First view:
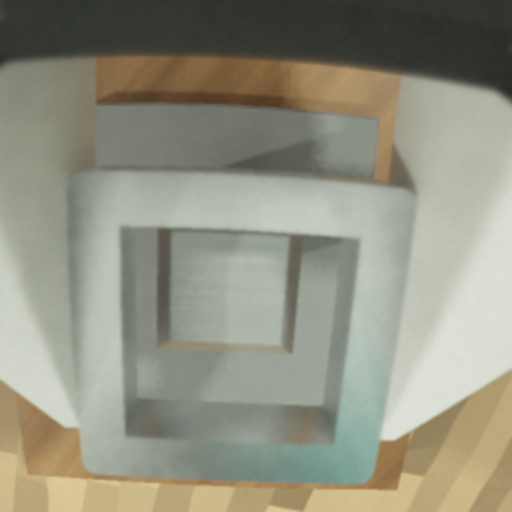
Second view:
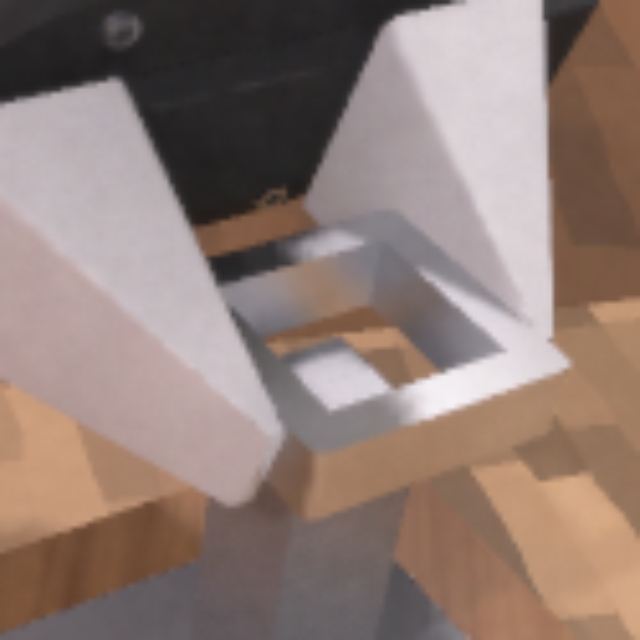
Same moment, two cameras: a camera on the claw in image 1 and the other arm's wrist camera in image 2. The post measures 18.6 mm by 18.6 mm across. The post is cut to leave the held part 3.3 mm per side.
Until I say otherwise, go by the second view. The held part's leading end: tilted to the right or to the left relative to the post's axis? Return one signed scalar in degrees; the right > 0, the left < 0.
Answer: 0
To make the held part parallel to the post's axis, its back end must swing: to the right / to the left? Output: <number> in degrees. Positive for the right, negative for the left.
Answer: 0
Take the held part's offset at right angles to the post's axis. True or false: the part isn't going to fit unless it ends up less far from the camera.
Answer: False
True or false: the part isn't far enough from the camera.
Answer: True
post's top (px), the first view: [227, 289]
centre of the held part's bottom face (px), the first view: [234, 313]
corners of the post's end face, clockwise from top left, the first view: [171, 230], [289, 236], [280, 345], [170, 340]
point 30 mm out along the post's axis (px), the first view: [222, 395]
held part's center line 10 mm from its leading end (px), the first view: [234, 342]
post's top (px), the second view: [324, 385]
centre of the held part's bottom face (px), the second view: [345, 385]
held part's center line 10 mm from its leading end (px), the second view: [357, 321]
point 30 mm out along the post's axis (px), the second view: [360, 179]
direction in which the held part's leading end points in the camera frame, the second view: [-0.06, 0.74, 0.67]
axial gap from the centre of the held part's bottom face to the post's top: 2 mm
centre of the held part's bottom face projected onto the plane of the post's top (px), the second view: [343, 395]
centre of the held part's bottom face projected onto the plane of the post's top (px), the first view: [234, 309]
